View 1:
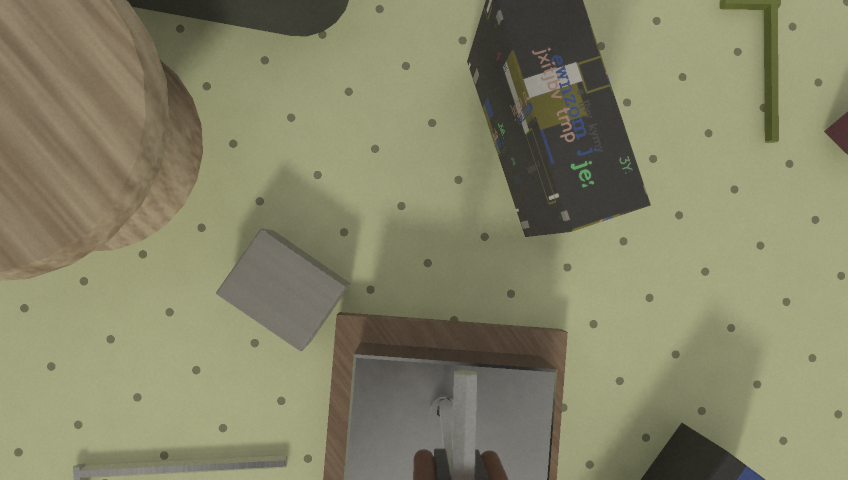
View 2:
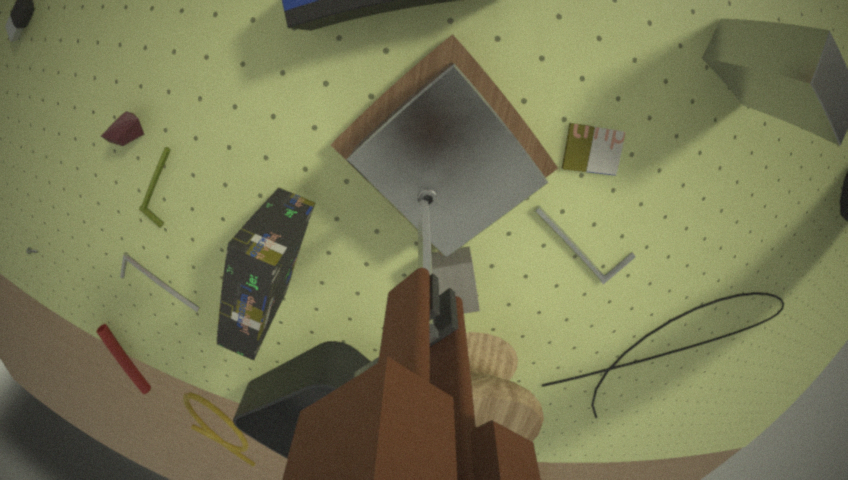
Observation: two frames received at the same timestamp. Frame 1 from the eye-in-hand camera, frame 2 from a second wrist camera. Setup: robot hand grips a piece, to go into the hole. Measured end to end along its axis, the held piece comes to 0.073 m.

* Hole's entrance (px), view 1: (444, 411)
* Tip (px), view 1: (445, 405)
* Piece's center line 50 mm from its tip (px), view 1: (454, 472)
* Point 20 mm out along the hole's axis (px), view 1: (449, 432)
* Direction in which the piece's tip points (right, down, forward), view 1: [0.00, 0.01, 1.00]
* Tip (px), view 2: (423, 204)
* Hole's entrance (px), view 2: (427, 199)
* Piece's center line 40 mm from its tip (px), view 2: (424, 260)
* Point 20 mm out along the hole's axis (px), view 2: (427, 222)
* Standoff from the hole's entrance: 1.7 mm
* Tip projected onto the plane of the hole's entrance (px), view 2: (423, 202)
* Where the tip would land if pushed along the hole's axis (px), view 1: (445, 404)

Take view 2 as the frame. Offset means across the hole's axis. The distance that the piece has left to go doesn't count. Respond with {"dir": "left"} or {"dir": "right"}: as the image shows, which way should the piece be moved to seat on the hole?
{"dir": "right"}

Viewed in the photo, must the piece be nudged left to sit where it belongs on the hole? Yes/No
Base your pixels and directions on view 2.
No

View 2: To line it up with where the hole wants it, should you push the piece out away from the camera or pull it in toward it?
Pull in

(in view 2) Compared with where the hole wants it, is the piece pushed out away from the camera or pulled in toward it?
Pushed out

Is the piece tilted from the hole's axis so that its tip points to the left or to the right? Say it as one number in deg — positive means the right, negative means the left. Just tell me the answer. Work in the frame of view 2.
-1

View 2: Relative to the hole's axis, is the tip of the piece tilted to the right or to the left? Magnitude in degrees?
Left, 1 deg

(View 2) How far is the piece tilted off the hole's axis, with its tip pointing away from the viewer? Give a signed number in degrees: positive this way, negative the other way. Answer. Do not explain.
-1

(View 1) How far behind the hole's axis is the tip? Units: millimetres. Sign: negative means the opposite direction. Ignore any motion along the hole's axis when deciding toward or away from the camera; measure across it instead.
-2.0

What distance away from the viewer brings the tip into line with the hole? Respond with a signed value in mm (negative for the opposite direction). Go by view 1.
2.0

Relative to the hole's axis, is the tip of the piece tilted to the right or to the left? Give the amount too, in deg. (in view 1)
Right, 1 deg
